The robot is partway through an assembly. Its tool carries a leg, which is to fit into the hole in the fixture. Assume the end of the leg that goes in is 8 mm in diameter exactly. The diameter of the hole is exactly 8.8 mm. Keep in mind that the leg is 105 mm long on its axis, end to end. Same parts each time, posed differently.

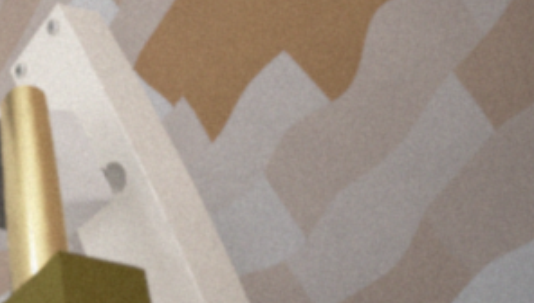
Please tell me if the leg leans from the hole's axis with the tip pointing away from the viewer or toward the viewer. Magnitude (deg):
0°

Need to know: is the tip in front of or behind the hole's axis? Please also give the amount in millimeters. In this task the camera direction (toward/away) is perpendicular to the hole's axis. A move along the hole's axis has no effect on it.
0.0 mm

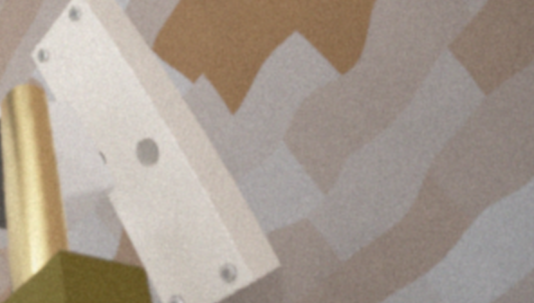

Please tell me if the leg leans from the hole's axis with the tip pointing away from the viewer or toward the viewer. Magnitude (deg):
3° toward

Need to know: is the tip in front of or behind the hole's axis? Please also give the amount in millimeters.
0.8 mm in front

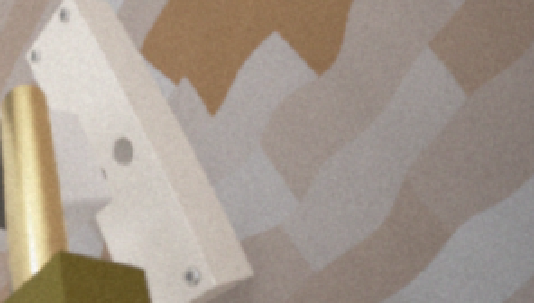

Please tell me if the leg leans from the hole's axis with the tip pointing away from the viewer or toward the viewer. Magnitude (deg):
1° away

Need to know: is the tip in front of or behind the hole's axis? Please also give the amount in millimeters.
8.3 mm in front

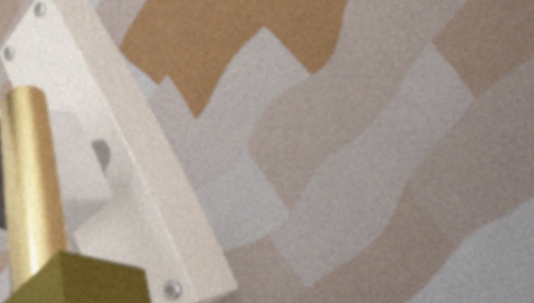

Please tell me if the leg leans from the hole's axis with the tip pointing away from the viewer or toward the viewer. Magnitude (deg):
0°

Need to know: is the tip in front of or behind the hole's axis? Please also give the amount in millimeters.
4.0 mm in front

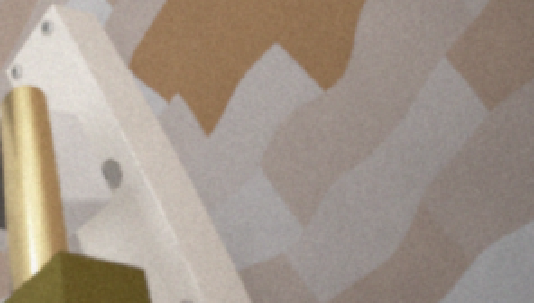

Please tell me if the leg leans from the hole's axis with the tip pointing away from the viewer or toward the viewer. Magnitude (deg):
0°

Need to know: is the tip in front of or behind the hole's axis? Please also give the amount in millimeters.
1.1 mm in front

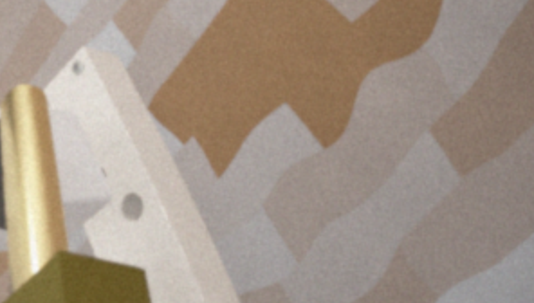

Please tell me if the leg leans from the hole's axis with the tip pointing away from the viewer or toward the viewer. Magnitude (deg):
3° toward

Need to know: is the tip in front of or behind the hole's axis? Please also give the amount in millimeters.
9.7 mm in front

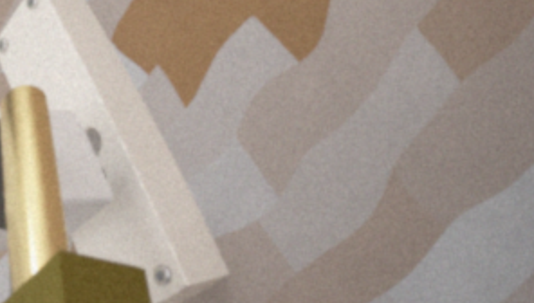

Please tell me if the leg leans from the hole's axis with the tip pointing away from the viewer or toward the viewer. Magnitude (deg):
0°

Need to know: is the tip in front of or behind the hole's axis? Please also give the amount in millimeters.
7.1 mm in front

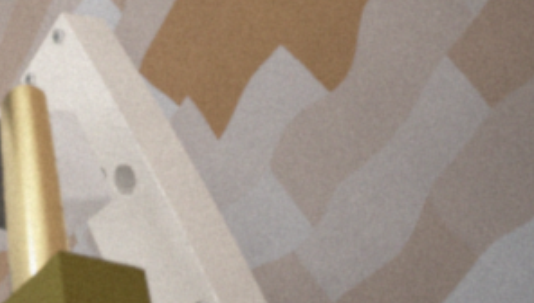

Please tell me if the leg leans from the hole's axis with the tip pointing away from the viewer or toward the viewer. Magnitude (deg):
3° away

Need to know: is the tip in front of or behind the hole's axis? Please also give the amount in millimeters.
1.5 mm in front
